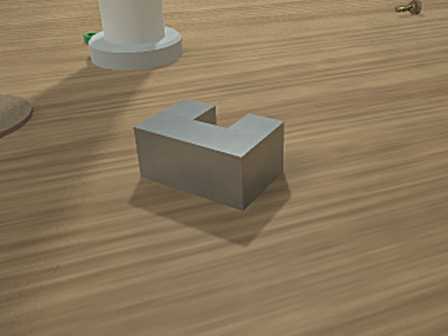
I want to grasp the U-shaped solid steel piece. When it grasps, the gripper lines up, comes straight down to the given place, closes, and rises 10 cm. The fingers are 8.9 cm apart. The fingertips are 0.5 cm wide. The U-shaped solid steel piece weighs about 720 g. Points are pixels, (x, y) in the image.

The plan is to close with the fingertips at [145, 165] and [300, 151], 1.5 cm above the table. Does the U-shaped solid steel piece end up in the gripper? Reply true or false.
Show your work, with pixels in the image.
Way in: clear.
The fingers overlap it by 1.8 cm from their tips.
They meet a corner or a slope.
That's too steep for friction to hold.
Answer: false
